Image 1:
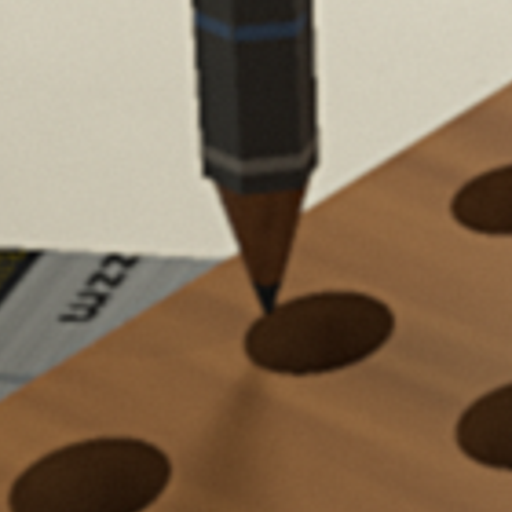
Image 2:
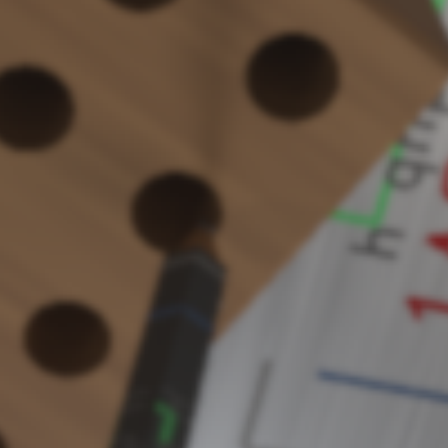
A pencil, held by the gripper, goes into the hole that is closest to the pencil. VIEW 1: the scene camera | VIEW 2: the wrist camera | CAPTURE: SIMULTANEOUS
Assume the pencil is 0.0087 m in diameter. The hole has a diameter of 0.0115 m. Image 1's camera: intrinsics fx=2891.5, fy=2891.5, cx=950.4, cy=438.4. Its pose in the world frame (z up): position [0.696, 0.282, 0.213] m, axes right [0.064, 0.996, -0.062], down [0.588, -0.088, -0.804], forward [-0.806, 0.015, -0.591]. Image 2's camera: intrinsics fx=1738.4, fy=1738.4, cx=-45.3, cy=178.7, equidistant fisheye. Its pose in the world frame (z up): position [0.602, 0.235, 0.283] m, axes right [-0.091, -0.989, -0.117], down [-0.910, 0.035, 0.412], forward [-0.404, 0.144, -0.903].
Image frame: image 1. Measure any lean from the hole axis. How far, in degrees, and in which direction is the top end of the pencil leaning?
9.4° to the right

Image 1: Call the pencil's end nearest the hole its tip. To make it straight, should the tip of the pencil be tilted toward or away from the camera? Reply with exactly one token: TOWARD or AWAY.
AWAY

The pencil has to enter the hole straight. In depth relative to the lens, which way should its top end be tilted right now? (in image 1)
Toward the lens

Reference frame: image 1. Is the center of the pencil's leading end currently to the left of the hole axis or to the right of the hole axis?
left

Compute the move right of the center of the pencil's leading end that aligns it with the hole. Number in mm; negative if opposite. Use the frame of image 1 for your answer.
+3.3

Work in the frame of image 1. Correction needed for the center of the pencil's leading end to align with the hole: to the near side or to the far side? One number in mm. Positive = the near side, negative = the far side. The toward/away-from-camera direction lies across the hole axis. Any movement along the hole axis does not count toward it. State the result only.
+1.6

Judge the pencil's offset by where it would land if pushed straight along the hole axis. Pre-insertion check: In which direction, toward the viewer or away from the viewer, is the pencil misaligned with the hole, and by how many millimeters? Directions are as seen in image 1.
Away from the viewer, 1.6 mm
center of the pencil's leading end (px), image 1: (268,311)
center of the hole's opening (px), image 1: (319,332)
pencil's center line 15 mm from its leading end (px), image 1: (259,129)
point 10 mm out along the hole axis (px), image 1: (293,219)
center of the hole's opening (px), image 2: (176,213)
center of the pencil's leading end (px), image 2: (206,224)
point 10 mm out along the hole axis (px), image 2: (176,250)
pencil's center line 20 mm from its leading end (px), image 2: (182,318)
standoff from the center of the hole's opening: 1.8 mm
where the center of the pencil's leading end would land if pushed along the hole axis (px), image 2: (206,218)
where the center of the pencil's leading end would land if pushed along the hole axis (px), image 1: (272,330)

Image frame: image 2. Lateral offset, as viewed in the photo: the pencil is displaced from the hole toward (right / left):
Right
